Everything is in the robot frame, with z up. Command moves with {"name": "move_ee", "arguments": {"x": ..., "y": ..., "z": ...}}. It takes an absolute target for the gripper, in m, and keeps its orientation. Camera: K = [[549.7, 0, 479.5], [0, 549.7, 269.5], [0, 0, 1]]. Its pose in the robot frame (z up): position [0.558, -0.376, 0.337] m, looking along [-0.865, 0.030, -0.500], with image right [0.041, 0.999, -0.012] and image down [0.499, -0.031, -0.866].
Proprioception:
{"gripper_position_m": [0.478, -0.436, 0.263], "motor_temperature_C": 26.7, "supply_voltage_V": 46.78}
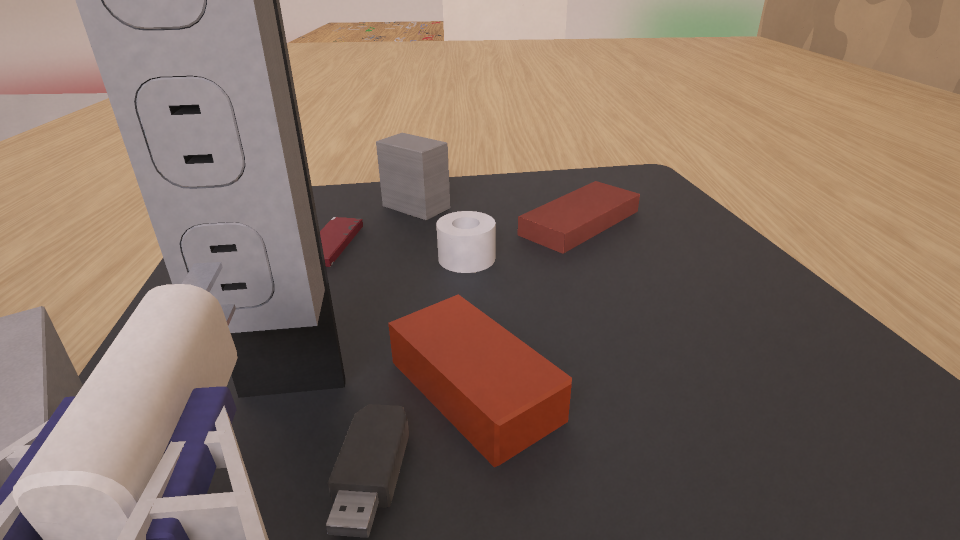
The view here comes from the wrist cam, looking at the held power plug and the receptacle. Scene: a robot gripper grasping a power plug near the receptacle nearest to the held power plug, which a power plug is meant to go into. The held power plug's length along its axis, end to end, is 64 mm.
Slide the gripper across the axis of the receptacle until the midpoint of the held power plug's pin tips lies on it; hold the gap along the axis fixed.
{"name": "move_ee", "arguments": {"x": 0.478, "y": -0.441, "z": 0.255}}
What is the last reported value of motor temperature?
26.7 C
